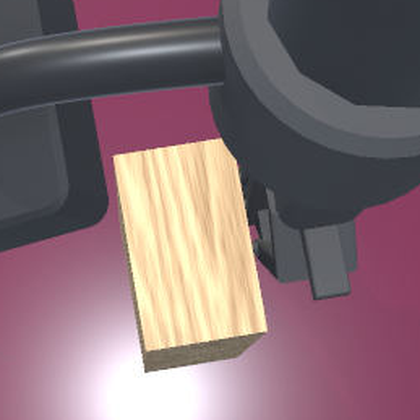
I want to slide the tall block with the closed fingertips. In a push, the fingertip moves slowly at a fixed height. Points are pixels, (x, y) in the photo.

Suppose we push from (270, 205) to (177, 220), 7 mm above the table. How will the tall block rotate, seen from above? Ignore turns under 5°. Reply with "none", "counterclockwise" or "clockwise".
counterclockwise
